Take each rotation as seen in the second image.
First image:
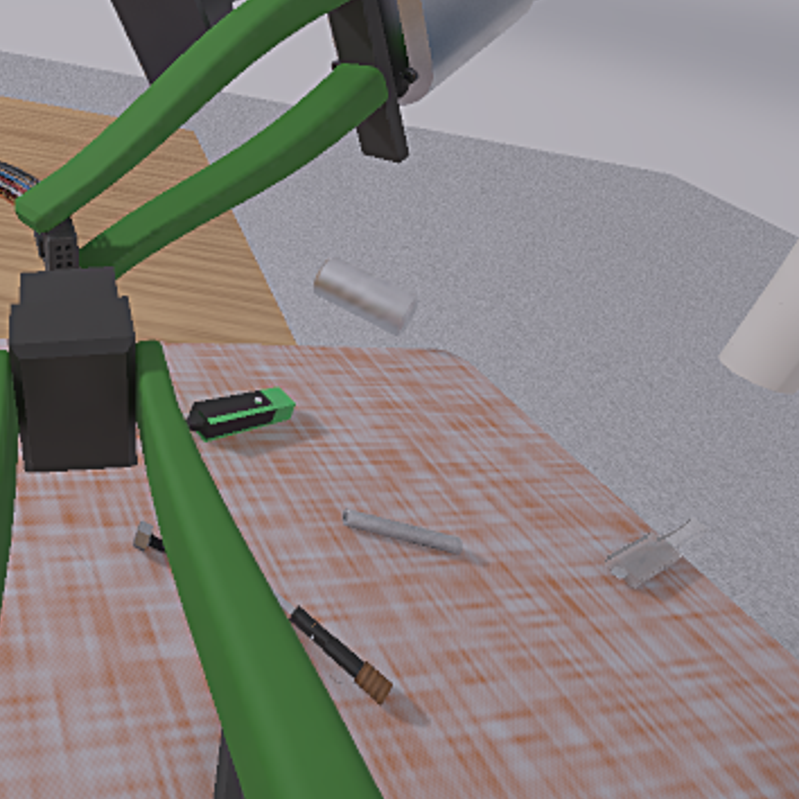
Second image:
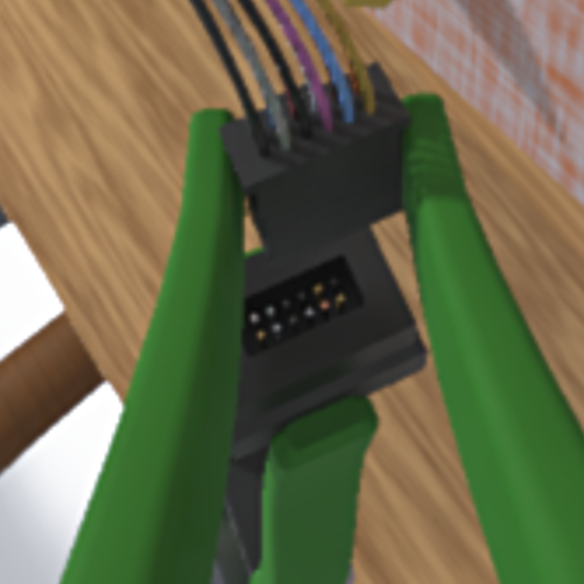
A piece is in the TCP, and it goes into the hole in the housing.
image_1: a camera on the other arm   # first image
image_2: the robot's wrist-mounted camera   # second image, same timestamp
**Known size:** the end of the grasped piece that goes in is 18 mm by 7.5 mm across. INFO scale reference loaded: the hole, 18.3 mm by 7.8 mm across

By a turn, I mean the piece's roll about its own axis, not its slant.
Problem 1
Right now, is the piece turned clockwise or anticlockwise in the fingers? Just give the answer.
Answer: Anticlockwise
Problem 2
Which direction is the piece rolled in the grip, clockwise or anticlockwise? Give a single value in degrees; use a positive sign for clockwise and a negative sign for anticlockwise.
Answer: -20
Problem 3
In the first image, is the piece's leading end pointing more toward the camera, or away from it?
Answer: Toward
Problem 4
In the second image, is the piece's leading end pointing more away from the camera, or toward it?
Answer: Away
